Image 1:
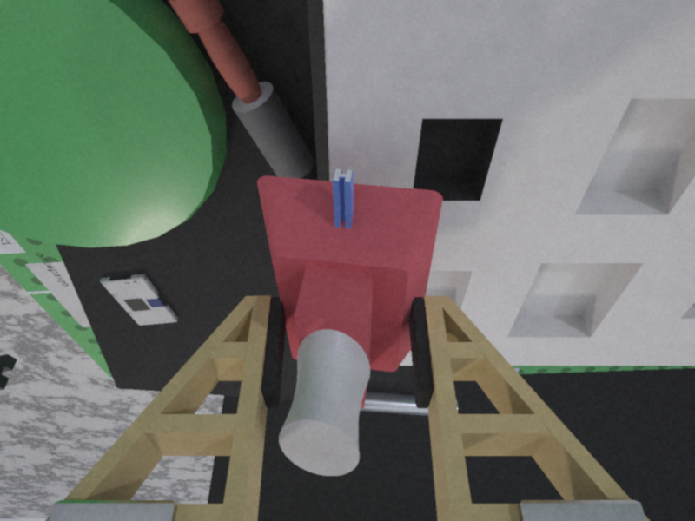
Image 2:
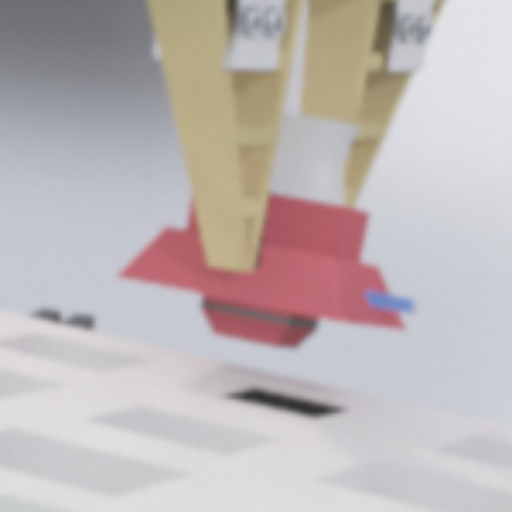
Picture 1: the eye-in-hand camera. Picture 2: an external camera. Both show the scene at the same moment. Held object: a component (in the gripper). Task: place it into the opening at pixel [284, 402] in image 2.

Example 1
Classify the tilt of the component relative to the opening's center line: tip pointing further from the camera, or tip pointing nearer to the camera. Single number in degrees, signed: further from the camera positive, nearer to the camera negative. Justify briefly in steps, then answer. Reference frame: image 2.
If it were straight, the component would be seen about 80° from end-on
It's seen about 87° from end-on
Its back end leans 87 - 80 = 7° further from the camera, so its tip points nearer to the camera
Final answer: -7
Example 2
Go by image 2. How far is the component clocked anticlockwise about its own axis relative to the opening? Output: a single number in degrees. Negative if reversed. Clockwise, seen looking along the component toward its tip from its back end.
1
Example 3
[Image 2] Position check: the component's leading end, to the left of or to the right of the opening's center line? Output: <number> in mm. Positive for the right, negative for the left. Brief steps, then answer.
Tip at (254, 342), opening at (284, 402)
Gap along the axis ≈ 6.4 mm
Pushed straight in, it lands at (250, 373)
Its miss has a component of 37.5 px to the left
Scale that way ≈ 5.05 px/mm
Offset = 37.5 / 5.05 = 7.4 mm
Final answer: -7.4
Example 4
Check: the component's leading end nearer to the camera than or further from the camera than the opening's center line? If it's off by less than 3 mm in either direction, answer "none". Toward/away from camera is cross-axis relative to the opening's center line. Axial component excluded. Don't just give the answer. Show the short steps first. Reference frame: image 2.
Image 2: tip at (254, 342), opening at (284, 402)
Image 1: tip at (355, 246), opening at (453, 163)
Let g be the gap along the axis, d the offset away from image 2's camera, and s the offset to the right in image 2
s ≈ -7.4 mm
In image 2 it looks 11.3 mm out along the axis: 0.98 g + 0.2 d = 11.3
In image 1 it looks -23.8 mm across the axis (right is positive): -0.98 d - 0.18 s = -23.8
Solving: g = 6.3 mm, d = 25.6 mm
Final answer: further
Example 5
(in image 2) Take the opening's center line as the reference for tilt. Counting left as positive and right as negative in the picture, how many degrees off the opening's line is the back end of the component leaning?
-3°
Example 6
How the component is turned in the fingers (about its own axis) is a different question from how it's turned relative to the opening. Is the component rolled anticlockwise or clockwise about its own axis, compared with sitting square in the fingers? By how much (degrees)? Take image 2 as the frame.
1° anticlockwise
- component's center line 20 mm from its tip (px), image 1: (341, 324)
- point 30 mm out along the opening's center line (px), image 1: (476, 286)
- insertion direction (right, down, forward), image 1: [0.00, -0.79, 0.62]
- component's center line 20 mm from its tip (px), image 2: (273, 242)
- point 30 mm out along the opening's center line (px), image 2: (305, 245)
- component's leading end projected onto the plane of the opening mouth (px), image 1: (354, 224)
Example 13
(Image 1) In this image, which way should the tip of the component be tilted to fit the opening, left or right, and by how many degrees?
Left, 8 degrees
